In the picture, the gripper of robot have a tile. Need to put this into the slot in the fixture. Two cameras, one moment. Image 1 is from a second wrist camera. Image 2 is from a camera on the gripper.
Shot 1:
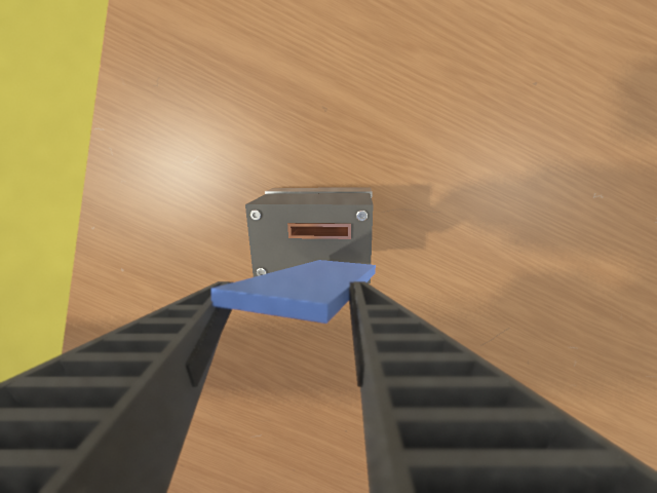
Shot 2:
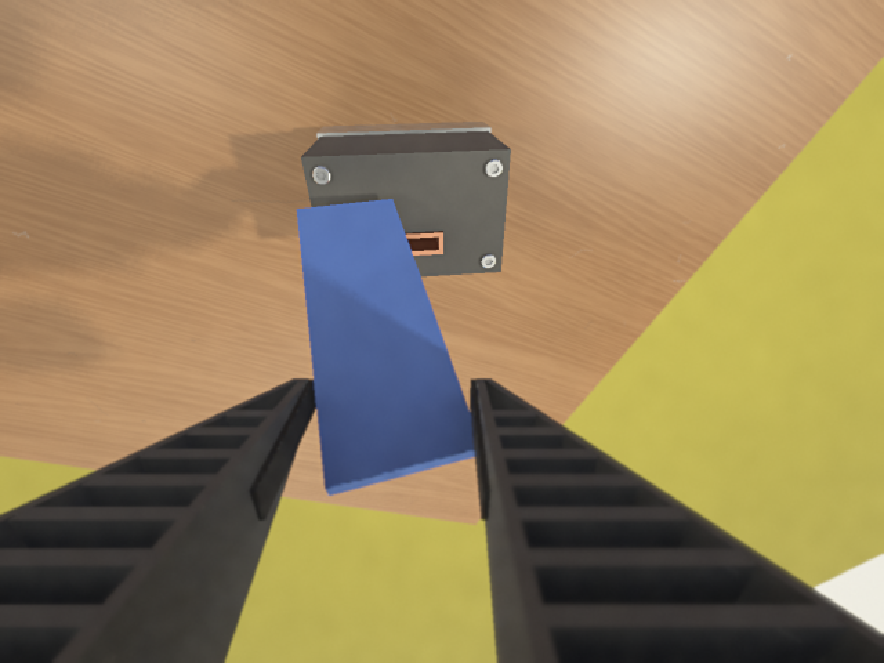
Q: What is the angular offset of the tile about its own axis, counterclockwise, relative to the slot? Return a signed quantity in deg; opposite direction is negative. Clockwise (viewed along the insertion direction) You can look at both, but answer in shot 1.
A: -1

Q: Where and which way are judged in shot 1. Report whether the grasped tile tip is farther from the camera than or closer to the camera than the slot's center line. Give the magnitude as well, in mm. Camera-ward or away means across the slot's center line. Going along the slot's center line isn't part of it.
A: 12.5 mm farther

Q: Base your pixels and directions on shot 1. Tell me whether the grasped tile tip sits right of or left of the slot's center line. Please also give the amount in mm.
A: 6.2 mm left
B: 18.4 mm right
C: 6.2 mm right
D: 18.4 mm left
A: B

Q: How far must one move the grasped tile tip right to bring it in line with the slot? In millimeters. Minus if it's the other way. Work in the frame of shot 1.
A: -18.4

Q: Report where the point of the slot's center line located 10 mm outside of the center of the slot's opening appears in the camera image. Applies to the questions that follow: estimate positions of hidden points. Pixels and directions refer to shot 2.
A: (397, 257)

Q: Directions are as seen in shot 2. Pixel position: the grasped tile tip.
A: (346, 209)

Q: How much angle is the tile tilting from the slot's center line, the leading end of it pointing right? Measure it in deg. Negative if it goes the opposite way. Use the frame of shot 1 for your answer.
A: 14

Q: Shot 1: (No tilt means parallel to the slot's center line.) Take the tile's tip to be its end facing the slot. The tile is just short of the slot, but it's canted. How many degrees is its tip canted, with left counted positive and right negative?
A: -14°

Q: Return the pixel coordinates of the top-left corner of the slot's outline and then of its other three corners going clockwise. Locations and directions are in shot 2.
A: (353, 241), (439, 236), (439, 250), (356, 254)

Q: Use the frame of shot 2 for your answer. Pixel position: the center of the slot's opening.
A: (397, 245)

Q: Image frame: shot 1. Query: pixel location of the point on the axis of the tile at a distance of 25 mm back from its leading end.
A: (334, 272)

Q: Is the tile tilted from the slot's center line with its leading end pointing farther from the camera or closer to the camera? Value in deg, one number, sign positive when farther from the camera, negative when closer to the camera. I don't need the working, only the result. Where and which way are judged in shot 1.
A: 14

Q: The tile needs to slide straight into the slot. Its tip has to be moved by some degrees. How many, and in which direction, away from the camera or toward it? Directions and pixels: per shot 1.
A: 14 degrees, toward the camera.

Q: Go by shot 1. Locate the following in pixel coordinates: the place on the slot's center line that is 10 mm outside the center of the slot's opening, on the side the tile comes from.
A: (316, 236)

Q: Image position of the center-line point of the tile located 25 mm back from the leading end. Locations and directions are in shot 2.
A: (358, 260)

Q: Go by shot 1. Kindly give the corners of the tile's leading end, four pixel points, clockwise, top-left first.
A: (319, 259), (375, 265), (375, 273), (319, 268)

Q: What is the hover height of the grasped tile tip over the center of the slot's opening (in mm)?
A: 7.8

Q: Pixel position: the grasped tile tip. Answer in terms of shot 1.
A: (346, 266)

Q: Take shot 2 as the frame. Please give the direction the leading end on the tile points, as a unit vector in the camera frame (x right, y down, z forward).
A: [-0.28, -0.76, 0.59]

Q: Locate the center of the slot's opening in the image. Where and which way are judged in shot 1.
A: (319, 231)

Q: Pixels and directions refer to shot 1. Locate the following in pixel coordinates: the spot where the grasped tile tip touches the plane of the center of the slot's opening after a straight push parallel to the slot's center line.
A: (347, 260)

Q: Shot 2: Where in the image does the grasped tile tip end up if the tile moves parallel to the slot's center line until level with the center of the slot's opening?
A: (349, 201)

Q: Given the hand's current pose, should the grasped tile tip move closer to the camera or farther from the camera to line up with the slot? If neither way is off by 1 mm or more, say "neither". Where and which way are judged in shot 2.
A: Farther

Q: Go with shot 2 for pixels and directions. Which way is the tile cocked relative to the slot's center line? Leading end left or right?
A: Left

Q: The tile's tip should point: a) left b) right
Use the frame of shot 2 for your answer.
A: b
